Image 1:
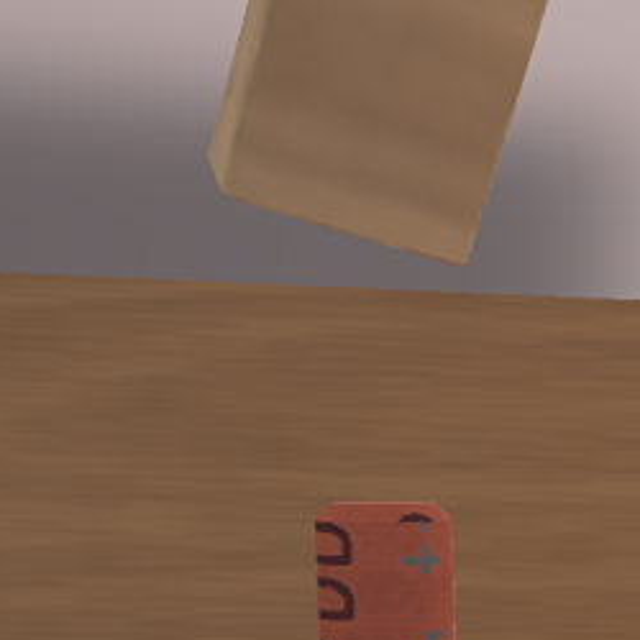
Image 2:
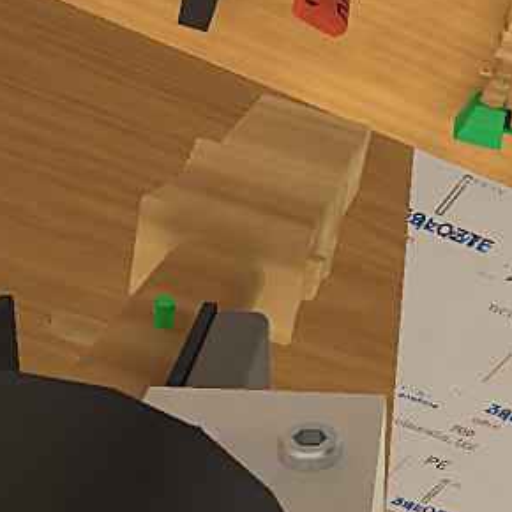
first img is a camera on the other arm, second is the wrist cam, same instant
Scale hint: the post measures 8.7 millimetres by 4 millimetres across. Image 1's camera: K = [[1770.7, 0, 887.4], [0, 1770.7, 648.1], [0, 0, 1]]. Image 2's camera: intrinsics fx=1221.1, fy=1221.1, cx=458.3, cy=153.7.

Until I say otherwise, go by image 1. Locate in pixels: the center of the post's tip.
(382, 503)

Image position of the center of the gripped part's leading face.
(335, 214)

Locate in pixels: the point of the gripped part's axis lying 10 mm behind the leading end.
(379, 63)

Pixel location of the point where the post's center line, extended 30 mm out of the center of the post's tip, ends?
(364, 13)

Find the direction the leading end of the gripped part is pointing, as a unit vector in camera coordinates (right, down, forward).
[-0.37, 0.88, 0.30]

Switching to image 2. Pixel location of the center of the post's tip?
(319, 22)

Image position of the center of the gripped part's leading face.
(310, 143)

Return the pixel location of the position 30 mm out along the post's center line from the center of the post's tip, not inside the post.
(298, 174)

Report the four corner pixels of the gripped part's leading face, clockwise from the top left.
(262, 91), (372, 125), (357, 194), (250, 161)

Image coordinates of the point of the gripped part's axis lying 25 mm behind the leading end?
(246, 230)

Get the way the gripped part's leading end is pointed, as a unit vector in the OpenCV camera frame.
[0.19, -0.41, 0.89]

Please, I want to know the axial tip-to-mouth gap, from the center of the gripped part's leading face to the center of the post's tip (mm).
18 mm

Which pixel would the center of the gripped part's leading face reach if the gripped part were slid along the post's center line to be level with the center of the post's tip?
(321, 55)

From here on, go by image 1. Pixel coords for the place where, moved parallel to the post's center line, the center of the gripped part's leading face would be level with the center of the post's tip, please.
(347, 497)

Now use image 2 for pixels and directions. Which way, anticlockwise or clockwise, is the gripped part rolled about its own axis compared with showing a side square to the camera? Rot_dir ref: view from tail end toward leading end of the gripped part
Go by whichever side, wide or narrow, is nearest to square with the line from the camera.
Anticlockwise

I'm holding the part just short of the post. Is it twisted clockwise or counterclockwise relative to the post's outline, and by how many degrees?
Counterclockwise, 27 degrees.

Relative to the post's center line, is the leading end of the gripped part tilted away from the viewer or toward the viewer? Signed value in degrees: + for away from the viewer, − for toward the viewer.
18

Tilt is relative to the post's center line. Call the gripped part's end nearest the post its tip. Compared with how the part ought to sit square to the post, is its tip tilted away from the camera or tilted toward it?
Away from the camera

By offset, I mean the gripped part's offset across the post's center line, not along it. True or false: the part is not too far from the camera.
False

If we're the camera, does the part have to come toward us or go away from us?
toward us

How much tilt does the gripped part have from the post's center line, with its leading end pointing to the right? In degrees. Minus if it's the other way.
14

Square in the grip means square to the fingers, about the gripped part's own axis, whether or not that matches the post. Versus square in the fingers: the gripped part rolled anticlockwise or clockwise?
Clockwise

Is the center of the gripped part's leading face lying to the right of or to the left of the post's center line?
Right
